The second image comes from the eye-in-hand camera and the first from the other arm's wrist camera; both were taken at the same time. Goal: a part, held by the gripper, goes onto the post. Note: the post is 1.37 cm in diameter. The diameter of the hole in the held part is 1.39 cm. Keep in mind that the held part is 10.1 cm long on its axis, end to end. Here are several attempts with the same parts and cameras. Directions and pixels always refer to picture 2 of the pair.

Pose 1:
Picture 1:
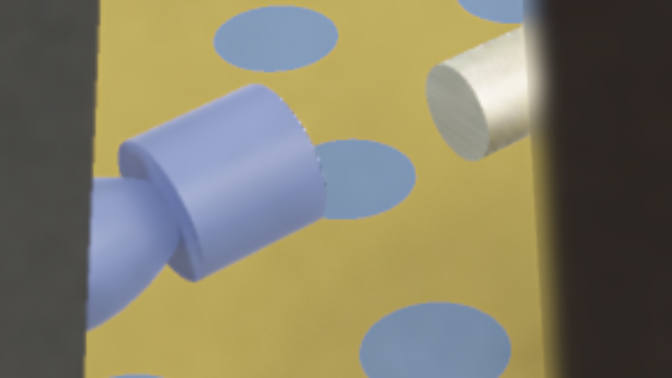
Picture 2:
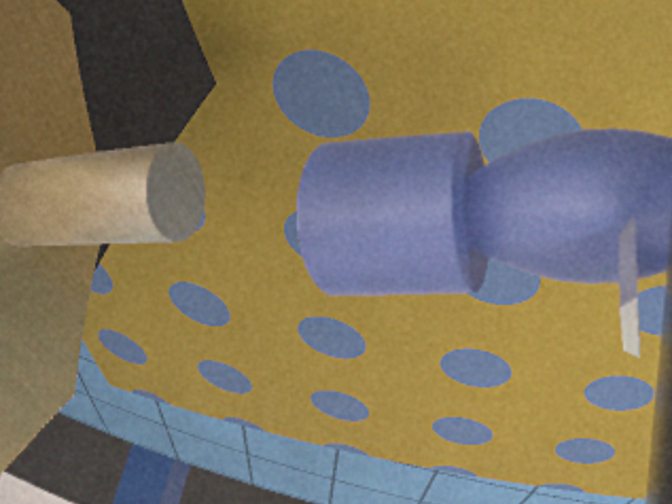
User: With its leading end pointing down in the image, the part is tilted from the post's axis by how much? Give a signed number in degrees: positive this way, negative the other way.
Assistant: 0.7
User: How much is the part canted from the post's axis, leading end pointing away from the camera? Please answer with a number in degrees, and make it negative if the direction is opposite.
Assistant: -1.7
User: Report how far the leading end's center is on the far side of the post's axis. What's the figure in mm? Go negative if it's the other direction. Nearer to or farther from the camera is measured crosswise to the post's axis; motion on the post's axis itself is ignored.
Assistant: 0
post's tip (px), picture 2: (177, 192)
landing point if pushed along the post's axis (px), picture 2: (176, 225)

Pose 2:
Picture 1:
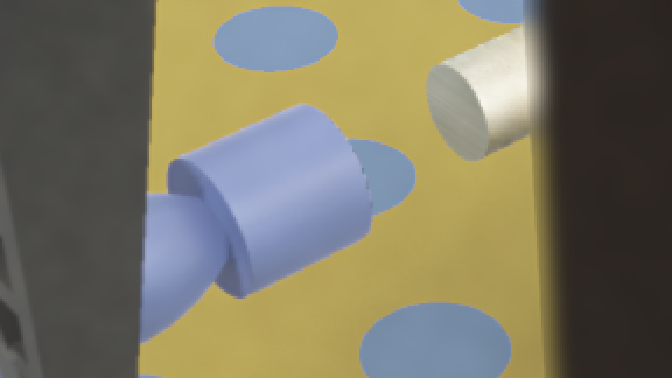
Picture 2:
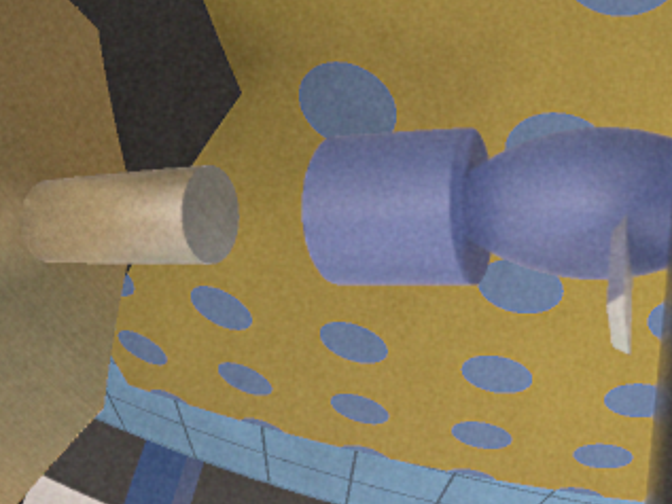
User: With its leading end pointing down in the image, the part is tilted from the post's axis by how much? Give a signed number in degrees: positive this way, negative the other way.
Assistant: 0.0
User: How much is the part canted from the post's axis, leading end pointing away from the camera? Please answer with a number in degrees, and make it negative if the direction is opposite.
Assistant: 0.0
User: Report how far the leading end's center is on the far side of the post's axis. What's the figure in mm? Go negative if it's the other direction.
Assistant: 0
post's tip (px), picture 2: (211, 214)
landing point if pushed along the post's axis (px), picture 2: (211, 214)

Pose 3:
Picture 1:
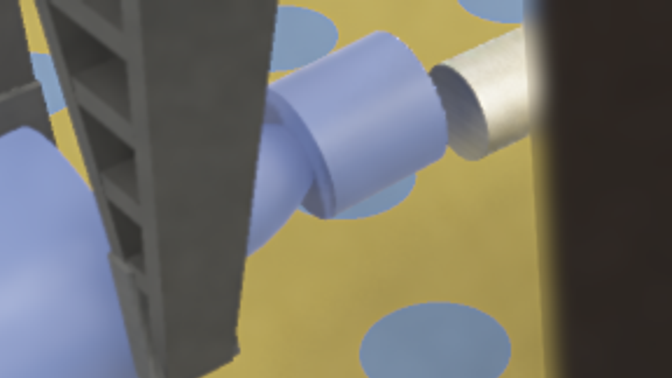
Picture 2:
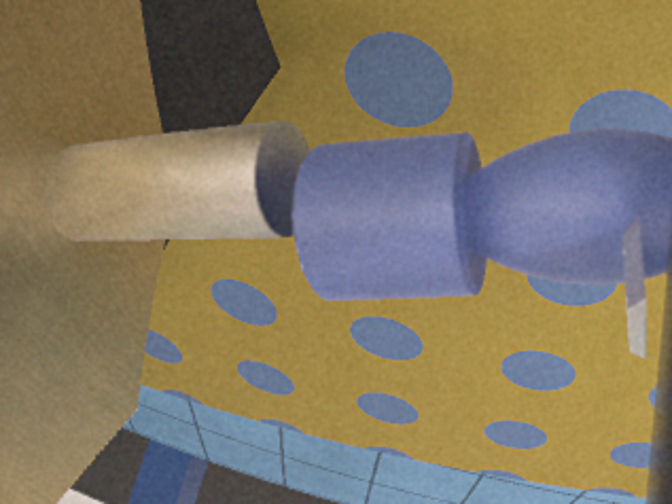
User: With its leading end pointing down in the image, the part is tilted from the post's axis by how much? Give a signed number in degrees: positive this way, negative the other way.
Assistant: 1.7
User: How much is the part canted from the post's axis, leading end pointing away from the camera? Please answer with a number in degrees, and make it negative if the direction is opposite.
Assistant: -5.0
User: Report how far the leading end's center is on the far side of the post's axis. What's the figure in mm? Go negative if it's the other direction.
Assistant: 4
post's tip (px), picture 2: (286, 179)
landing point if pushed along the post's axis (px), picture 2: (303, 223)

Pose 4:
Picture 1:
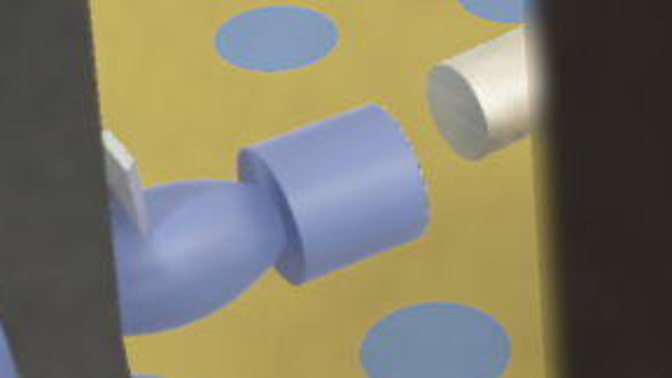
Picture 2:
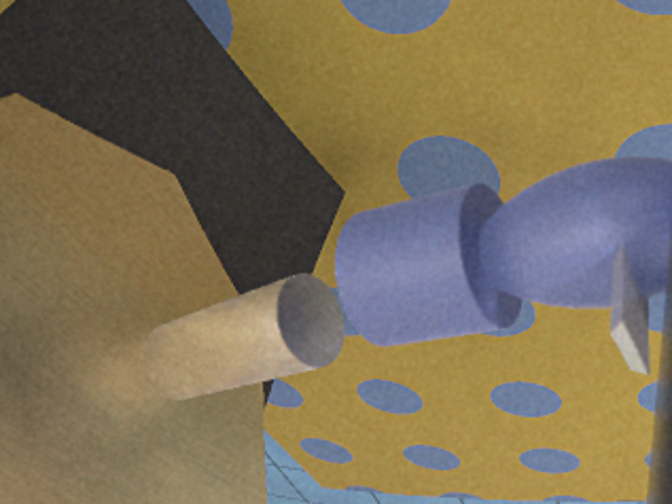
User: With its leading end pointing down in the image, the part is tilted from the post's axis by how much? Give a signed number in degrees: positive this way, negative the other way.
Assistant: -5.3
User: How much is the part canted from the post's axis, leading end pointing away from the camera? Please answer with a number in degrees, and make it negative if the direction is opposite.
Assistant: -4.9
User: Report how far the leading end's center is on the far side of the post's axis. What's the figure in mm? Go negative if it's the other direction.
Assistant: 3
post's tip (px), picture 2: (311, 320)
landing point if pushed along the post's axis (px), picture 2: (321, 296)
